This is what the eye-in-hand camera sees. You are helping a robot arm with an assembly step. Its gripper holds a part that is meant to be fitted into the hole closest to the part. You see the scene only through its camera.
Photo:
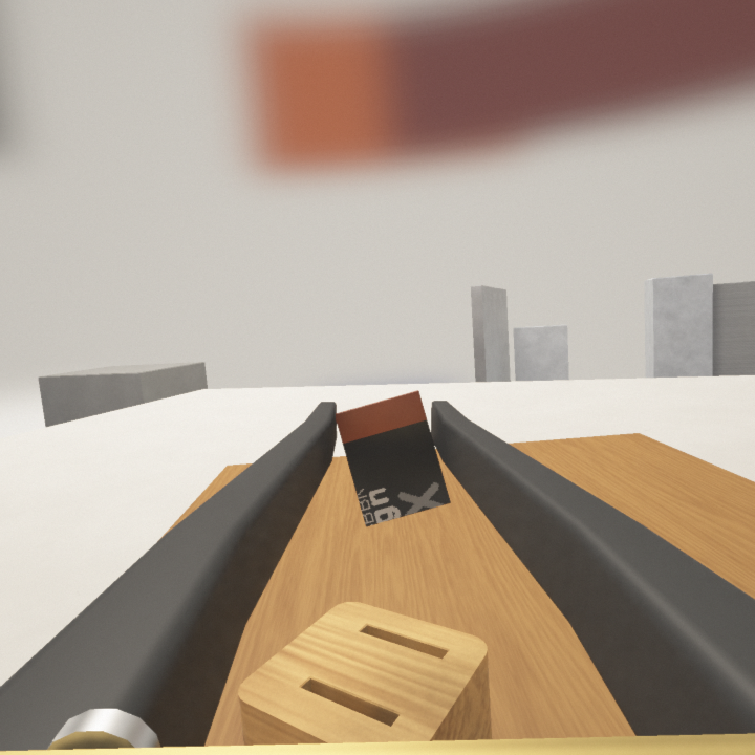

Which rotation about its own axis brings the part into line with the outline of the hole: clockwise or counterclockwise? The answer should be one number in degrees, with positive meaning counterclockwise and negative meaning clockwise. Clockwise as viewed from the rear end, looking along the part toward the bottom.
-34

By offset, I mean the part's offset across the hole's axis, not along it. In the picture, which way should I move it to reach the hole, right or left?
left

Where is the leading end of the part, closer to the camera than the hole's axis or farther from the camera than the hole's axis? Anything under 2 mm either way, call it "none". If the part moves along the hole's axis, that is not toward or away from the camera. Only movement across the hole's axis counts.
farther

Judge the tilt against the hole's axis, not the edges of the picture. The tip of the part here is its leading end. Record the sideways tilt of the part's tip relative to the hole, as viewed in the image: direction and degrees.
Right, 12°

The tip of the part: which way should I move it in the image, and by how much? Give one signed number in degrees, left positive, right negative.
12°

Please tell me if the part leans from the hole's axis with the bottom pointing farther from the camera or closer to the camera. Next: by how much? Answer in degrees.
closer, 7 degrees

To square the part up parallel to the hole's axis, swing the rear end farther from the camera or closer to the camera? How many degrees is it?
closer, 7 degrees

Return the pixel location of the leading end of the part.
x=408, y=514

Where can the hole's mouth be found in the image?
x=402, y=640

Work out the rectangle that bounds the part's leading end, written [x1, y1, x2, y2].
[366, 501, 451, 527]

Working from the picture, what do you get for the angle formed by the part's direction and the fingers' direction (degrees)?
100 degrees

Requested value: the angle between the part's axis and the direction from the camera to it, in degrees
76 degrees

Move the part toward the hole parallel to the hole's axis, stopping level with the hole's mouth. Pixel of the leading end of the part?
x=416, y=626
